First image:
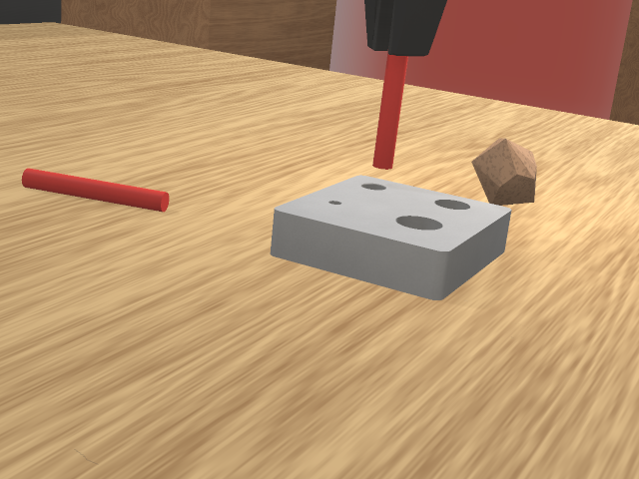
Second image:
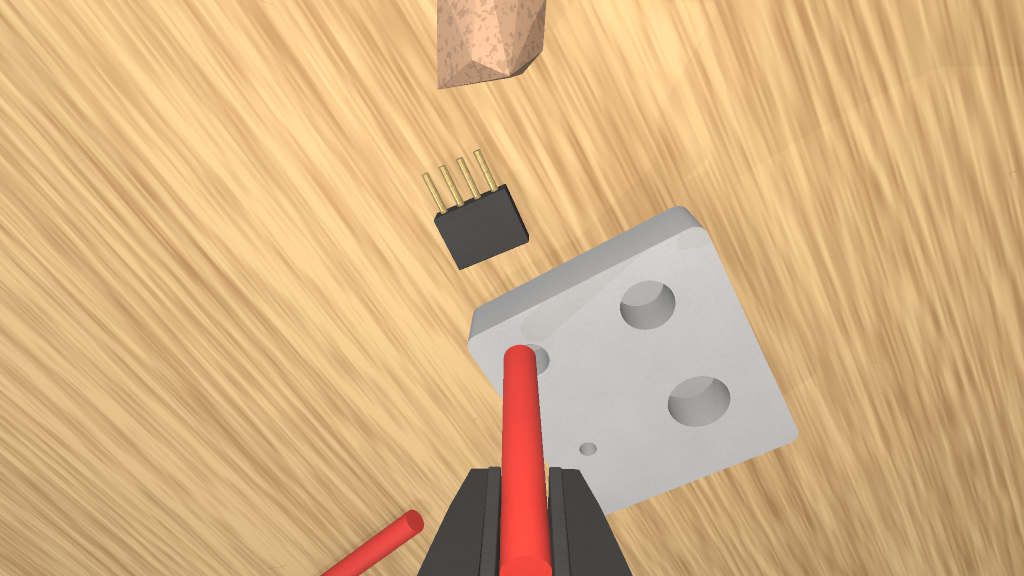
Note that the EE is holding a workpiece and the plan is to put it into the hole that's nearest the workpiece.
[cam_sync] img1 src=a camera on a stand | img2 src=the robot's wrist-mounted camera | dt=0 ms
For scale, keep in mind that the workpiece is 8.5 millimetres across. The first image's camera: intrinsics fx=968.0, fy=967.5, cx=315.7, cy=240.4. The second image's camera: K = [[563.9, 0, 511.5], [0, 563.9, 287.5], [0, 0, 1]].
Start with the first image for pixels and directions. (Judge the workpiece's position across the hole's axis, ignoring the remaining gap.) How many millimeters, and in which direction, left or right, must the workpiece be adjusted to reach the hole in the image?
2.7 mm, left
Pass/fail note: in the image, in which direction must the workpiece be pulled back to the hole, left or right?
Left
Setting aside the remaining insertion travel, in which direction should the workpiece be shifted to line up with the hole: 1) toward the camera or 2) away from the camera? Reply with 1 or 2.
1
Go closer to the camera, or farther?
Closer.
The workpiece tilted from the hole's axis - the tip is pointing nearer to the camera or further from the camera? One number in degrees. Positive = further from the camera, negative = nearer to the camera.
+1
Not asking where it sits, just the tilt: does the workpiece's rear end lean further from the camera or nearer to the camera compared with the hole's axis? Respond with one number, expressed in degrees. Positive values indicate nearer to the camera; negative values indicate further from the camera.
+1
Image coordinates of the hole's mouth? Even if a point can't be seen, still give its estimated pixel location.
[373, 186]
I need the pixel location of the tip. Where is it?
[382, 166]
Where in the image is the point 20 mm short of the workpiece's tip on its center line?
[388, 120]
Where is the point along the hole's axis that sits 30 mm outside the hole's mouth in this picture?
[382, 115]
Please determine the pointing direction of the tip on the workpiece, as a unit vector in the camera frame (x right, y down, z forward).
[-0.11, 0.94, 0.33]
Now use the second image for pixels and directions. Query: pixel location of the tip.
[519, 358]
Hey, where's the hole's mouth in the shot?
[530, 361]
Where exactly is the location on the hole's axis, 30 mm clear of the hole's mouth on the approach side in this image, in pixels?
[531, 431]
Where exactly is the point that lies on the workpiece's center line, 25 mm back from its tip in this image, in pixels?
[521, 419]
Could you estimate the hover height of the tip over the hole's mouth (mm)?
7.6
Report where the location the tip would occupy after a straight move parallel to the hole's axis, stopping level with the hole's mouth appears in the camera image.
[520, 343]
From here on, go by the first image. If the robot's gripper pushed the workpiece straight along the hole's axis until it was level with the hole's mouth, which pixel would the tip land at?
[380, 184]
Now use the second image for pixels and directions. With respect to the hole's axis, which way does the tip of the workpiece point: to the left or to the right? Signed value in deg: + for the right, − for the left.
-1
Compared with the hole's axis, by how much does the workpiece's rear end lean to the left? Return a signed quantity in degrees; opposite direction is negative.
-1
